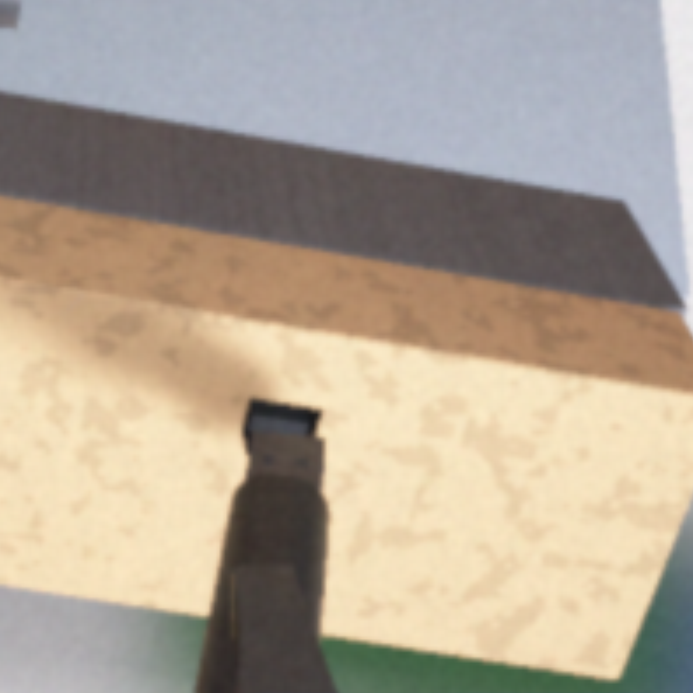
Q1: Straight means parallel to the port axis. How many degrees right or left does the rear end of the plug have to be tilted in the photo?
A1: 9° right.
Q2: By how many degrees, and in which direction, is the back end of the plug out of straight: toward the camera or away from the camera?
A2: 5°, toward the camera
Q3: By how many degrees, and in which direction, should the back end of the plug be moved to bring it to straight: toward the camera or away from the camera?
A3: 5°, away from the camera
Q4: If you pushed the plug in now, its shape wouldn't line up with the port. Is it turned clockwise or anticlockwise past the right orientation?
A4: It's turned anticlockwise past it.
